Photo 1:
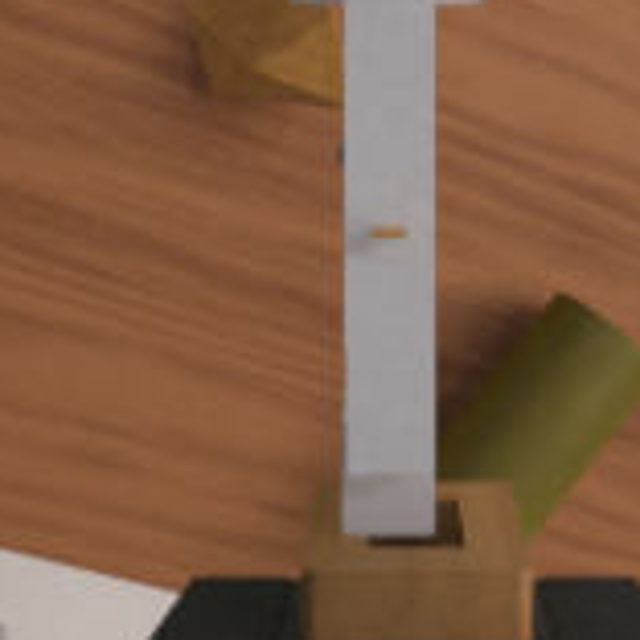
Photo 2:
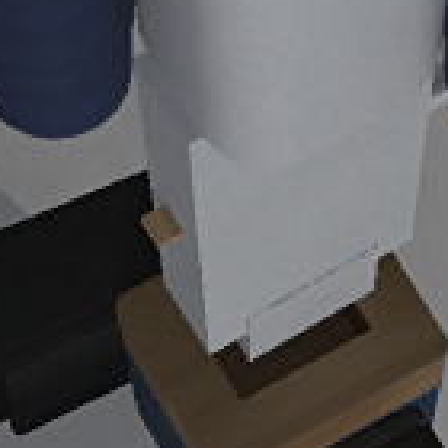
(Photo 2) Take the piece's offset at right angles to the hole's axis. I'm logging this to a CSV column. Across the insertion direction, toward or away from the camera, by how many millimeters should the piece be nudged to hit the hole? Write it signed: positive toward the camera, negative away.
3
